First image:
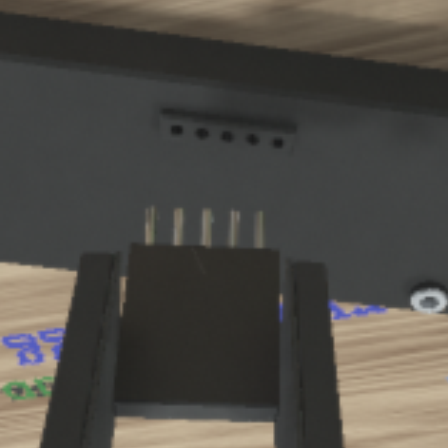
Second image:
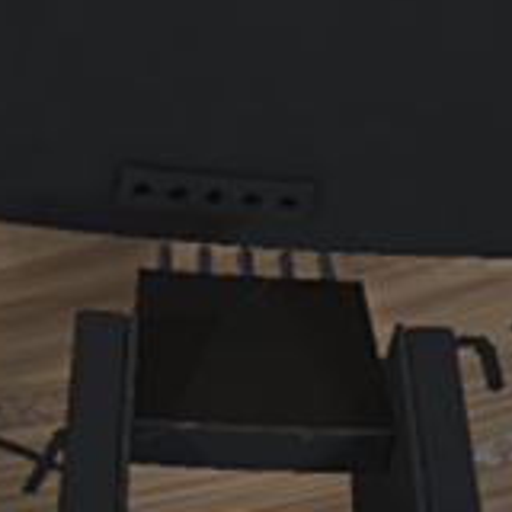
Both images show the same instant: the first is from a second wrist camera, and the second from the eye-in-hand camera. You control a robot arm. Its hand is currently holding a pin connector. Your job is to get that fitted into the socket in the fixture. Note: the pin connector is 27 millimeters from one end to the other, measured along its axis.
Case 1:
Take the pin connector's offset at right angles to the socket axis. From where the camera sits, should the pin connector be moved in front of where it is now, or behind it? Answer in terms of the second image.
behind
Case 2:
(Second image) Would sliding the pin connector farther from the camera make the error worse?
No
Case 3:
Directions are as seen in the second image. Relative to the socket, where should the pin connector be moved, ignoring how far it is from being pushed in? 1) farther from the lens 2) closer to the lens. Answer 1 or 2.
1
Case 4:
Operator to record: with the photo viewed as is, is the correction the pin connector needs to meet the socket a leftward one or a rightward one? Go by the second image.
Leftward
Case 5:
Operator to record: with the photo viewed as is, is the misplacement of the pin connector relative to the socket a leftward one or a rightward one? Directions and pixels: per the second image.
Rightward
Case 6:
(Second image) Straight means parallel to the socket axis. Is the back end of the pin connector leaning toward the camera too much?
Yes
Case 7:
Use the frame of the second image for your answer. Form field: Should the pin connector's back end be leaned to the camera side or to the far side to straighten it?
The back end should be leaned 8.3° to the far side.
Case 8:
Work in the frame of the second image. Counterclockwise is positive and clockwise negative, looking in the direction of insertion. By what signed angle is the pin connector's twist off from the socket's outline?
+3.1°
